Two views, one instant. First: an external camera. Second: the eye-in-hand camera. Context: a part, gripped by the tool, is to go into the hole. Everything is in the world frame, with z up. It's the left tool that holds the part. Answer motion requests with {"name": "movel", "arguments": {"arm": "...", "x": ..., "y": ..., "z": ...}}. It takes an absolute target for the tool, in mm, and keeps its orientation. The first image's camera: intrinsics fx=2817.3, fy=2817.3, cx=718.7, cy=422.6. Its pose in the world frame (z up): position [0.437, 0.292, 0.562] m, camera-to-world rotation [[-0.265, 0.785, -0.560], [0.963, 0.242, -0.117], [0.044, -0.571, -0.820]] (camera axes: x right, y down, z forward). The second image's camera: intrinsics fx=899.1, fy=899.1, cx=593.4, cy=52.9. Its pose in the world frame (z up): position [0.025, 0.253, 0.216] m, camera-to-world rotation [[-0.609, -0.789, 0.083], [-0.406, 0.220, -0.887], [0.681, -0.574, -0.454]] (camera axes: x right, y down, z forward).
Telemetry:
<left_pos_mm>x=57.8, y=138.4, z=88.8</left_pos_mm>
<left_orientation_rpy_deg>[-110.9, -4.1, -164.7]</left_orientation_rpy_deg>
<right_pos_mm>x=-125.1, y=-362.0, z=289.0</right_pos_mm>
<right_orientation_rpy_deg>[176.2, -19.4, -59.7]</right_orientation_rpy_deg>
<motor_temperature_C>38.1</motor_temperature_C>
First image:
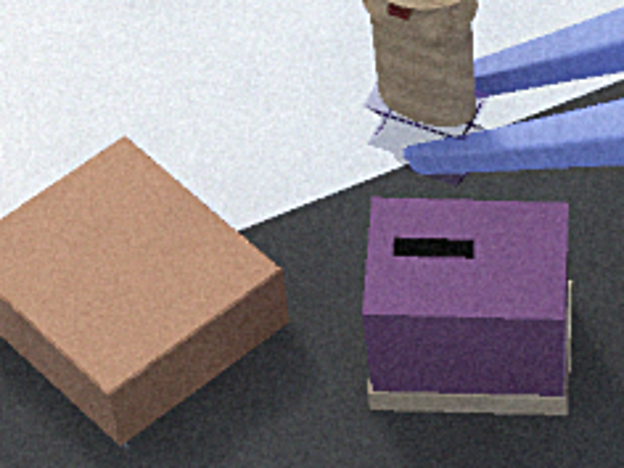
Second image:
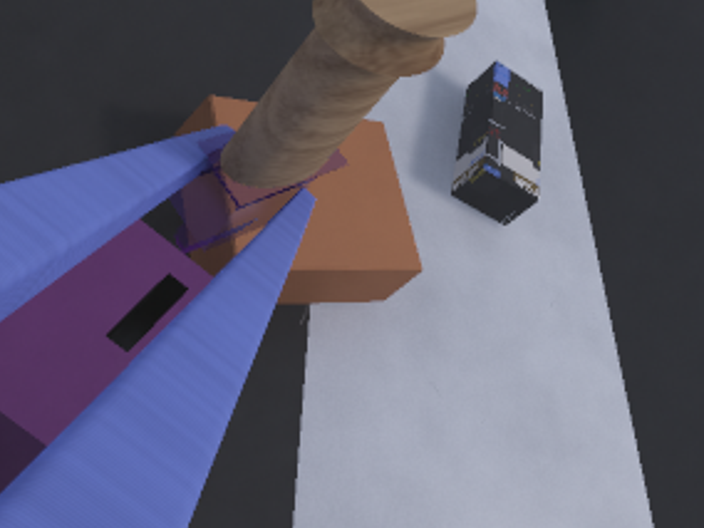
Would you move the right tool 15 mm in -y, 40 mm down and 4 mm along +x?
{"name": "movel", "arguments": {"arm": "right", "x": -121.1, "y": -377.0, "z": 249.0}}

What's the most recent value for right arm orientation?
[176.2, -19.4, -59.7]

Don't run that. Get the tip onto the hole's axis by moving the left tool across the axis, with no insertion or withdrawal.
{"name": "movel", "arguments": {"arm": "left", "x": 58.1, "y": 137.5, "z": 88.8}}
